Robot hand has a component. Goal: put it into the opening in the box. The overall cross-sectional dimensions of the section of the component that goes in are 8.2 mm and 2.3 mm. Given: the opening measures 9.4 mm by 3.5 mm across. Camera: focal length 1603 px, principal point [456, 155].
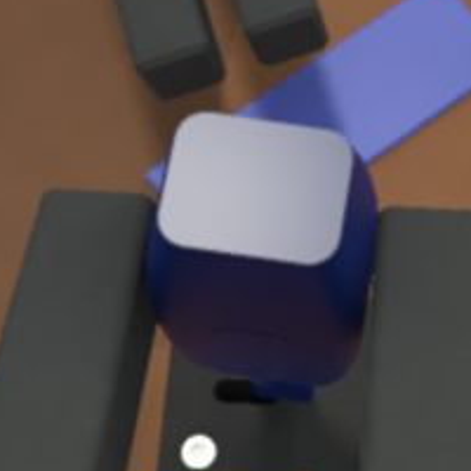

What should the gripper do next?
Turn the component 5° counterclockwise, as seen from its top. Shift the component 4.9 mm left and 1.7 mm away from the camera. Then guide it straight in.
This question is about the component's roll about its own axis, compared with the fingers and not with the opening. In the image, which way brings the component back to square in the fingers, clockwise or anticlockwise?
anticlockwise
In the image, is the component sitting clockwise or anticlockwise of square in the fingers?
clockwise
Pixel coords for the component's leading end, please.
[284, 391]
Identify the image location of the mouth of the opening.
[247, 391]
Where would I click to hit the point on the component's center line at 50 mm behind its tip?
[269, 278]
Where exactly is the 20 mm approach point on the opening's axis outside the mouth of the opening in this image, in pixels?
[236, 349]
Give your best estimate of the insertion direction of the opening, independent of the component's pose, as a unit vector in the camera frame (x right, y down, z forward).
[-0.05, 0.40, 0.91]
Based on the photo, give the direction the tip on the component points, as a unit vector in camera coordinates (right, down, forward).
[-0.07, 0.38, 0.92]
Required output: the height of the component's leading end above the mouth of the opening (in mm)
1.9 mm
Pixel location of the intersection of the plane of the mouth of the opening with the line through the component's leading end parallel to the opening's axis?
[285, 395]
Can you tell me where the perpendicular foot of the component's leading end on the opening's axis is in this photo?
[246, 388]
